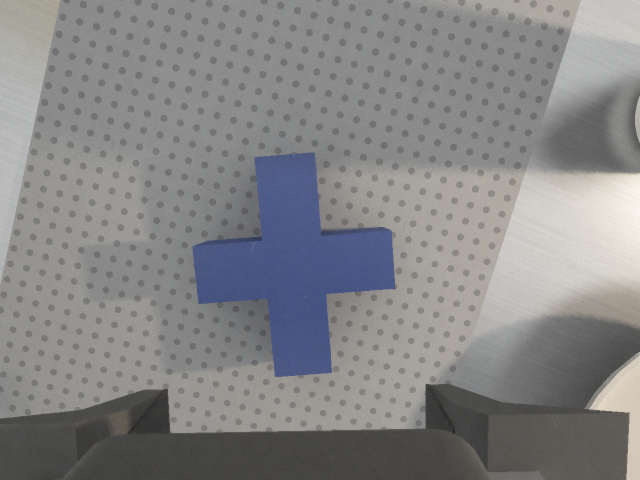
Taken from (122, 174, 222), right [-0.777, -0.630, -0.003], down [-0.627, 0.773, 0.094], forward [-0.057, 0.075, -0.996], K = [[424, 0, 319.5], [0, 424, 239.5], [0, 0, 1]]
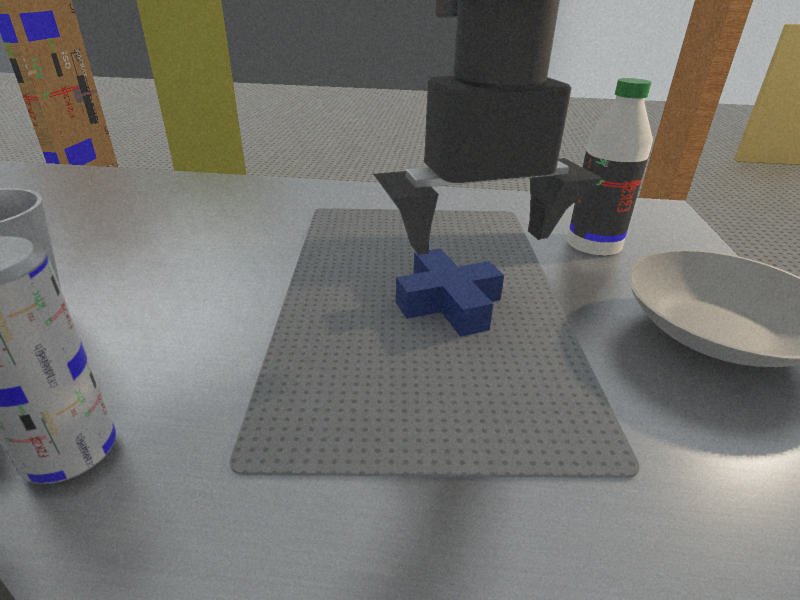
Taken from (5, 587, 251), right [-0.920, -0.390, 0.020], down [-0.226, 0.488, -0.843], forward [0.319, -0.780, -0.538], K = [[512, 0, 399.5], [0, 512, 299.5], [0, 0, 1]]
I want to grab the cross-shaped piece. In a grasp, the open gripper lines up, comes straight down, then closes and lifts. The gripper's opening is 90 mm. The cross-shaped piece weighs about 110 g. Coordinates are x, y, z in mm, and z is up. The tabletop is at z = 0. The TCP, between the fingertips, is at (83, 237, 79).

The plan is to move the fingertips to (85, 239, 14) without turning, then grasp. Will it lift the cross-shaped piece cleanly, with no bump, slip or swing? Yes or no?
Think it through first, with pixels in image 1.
Open fingertips: (209, 348) and (386, 345)
Their height above the table: 14 mm
Way in: clear.
The fingers overlap it by 13 mm from their tips.
Width at the pads: 27 mm
Once gripped, the pads press on it head-on.
Weight: about 110 g
Center of mass: (295, 263), 43 mm horizontally from the middle of where it's gripped
The pads can hold that.
Answer: Yes
